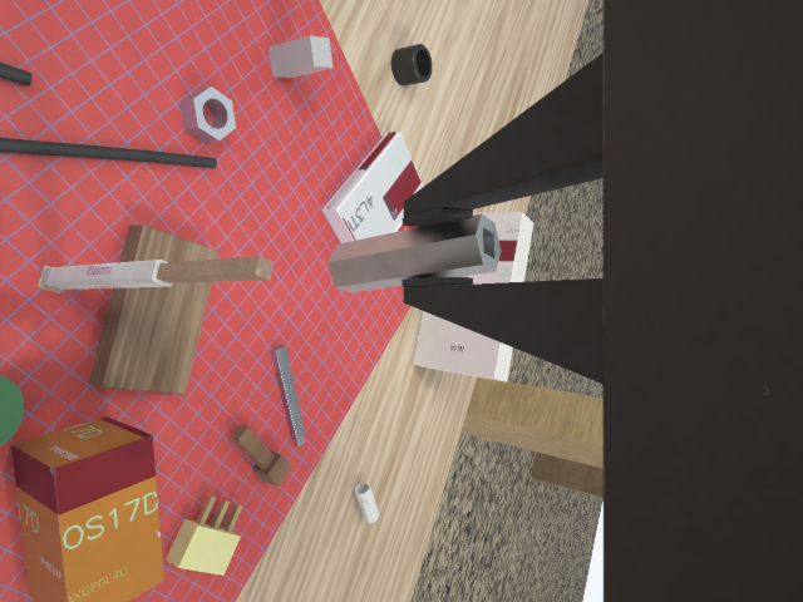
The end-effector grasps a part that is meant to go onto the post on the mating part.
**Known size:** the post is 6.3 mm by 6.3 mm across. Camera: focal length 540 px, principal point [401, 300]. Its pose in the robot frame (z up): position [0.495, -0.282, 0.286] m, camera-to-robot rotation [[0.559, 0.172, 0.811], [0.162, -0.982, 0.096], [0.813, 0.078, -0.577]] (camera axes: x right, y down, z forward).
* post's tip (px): [264, 268]
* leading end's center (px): [343, 268]
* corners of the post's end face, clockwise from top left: [259, 255], [273, 262], [269, 280], [255, 274]
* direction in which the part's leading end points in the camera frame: [-0.83, 0.11, 0.54]
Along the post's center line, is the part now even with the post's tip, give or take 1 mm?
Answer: no
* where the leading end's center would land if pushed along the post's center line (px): [275, 271]
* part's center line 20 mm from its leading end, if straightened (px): [398, 266]
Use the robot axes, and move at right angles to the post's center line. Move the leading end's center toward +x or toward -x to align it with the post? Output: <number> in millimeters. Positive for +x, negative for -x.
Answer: -4.7
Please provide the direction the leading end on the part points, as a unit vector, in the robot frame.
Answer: [-0.01, -0.19, -0.98]
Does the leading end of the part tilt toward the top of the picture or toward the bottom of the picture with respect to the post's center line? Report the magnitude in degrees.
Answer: 6 degrees down
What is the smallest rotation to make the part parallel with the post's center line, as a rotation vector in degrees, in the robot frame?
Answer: [6, 0, 0]
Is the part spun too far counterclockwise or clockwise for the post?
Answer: Counterclockwise
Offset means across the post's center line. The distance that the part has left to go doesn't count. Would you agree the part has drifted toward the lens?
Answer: No
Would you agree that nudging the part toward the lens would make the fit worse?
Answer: No
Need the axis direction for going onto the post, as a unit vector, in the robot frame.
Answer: [-0.01, -0.08, -1.00]
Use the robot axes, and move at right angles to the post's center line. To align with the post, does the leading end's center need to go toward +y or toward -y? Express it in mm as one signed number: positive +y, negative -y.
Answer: 0.2
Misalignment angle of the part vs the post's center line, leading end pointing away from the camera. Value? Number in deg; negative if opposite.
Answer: -1
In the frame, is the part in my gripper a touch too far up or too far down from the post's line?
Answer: down
